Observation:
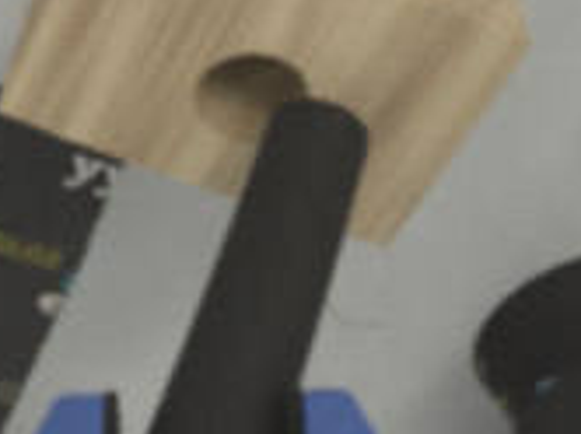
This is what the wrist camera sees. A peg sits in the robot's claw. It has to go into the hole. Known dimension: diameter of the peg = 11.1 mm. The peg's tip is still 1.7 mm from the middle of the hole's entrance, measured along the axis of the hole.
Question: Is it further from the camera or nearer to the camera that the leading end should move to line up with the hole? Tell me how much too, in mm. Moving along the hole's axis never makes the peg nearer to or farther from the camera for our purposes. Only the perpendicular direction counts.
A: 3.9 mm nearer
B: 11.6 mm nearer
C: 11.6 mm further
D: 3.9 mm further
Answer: A

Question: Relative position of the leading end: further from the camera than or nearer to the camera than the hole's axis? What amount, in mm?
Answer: 3.9 mm further

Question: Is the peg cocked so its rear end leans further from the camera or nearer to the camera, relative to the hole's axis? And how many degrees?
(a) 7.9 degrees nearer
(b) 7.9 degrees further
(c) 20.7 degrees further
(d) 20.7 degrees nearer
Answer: b

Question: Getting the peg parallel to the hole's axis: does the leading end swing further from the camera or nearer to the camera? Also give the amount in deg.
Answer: 7.9 degrees further

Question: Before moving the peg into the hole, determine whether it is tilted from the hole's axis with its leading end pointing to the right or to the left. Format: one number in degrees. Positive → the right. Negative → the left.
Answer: 14.5
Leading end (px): (318, 135)
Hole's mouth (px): (252, 99)
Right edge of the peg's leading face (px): (370, 141)
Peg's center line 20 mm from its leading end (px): (270, 282)
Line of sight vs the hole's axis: 37.1 degrees
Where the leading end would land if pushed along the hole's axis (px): (317, 125)
